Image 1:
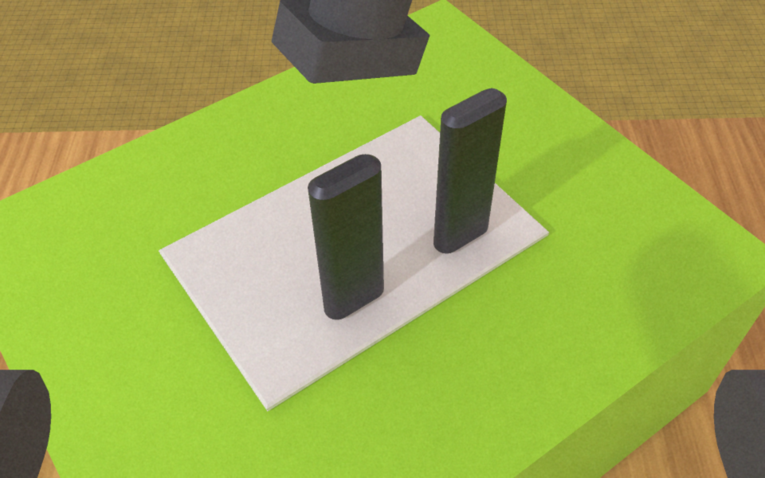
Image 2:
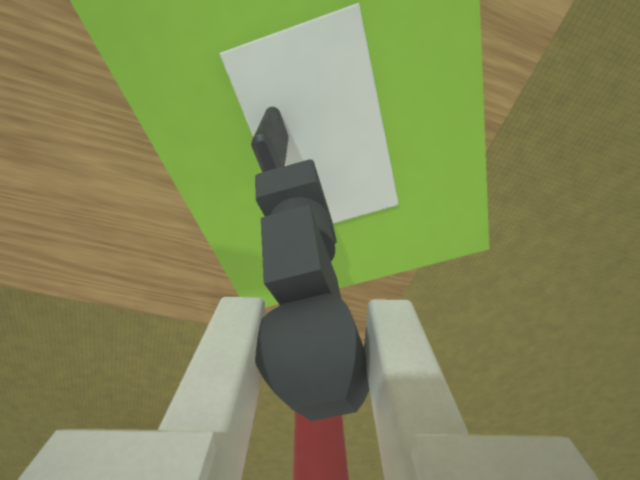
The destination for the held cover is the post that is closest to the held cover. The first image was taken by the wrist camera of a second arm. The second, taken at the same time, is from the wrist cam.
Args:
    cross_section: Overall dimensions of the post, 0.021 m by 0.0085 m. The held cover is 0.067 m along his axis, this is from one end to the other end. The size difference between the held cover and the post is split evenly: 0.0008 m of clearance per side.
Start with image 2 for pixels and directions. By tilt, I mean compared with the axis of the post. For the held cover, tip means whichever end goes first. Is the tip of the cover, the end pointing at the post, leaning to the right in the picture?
No

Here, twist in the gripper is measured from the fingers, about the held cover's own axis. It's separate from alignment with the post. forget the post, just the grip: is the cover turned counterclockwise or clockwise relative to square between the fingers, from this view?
counterclockwise

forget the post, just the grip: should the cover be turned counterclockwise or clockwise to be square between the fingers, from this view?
clockwise

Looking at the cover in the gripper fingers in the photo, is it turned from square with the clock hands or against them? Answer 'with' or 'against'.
against

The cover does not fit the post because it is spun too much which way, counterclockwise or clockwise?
clockwise

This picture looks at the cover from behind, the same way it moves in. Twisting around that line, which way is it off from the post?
Clockwise.

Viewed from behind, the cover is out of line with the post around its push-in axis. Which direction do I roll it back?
Counterclockwise

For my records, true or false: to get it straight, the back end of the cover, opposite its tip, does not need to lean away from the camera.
True

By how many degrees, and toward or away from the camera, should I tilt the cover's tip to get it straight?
19 degrees, away from the camera.

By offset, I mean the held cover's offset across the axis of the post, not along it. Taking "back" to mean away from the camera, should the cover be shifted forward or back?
forward

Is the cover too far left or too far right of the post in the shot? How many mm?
Right, 12.8 mm

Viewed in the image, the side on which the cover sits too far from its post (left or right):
Right
